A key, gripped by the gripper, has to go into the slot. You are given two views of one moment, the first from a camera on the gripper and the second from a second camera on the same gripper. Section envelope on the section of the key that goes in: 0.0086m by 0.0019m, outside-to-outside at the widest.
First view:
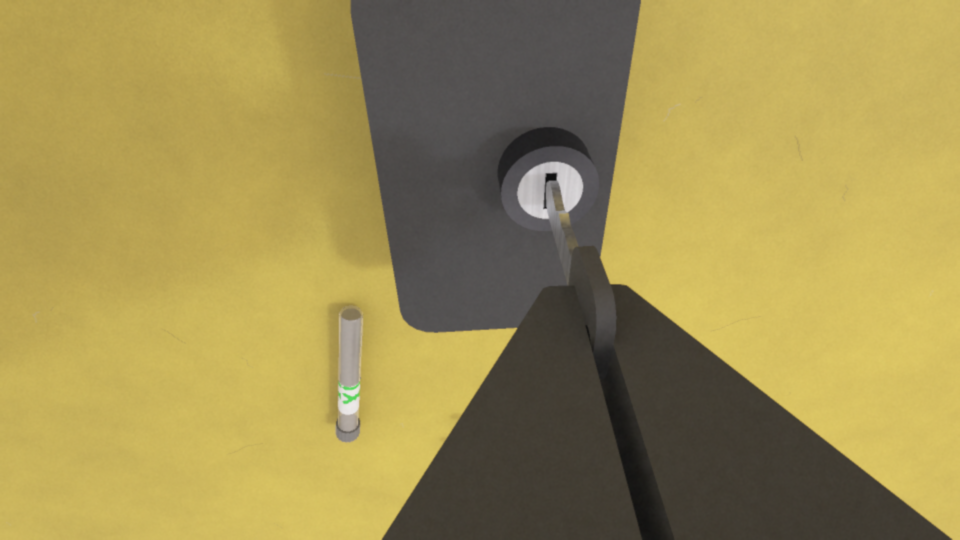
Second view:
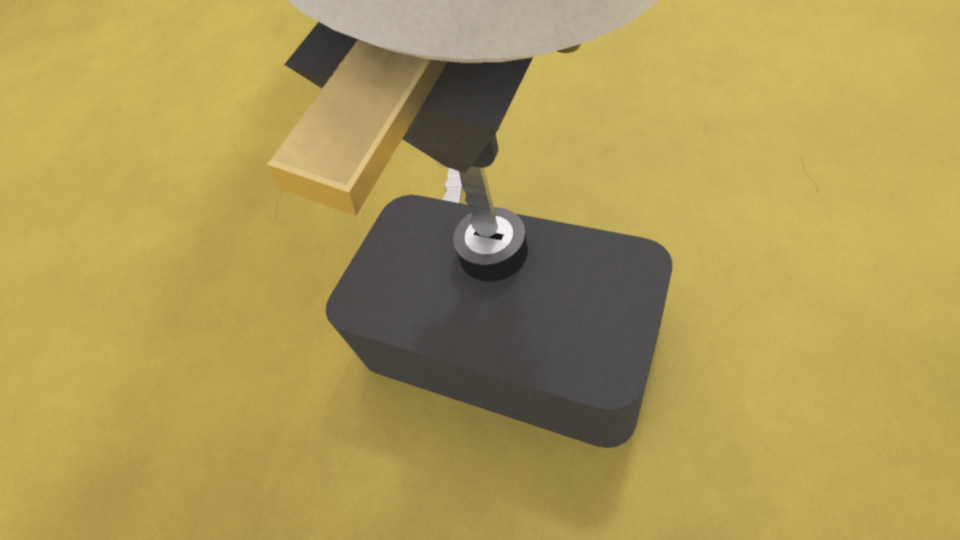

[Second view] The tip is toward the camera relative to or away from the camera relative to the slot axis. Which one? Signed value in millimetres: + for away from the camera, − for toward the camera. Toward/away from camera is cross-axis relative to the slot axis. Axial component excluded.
0.5
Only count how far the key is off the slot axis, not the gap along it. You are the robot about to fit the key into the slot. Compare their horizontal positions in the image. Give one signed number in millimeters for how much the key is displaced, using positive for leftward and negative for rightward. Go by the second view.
+0.8 mm
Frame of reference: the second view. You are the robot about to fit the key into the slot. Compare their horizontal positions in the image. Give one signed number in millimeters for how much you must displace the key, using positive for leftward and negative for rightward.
-0.8 mm
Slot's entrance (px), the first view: (550, 191)
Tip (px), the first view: (550, 187)
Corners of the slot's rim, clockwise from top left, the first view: (545, 172), (557, 172), (554, 208), (543, 209)
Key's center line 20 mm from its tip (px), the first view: (567, 241)
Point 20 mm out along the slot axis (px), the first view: (566, 245)
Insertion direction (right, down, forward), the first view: [-0.06, -0.64, 0.76]
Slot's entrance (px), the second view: (488, 234)
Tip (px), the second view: (485, 233)
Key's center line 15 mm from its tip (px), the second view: (476, 200)
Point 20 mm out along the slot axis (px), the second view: (476, 189)
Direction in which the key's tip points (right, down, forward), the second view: [0.18, 0.56, 0.81]
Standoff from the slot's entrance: 0.2 mm
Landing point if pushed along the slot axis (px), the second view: (485, 234)
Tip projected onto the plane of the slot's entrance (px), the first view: (550, 187)
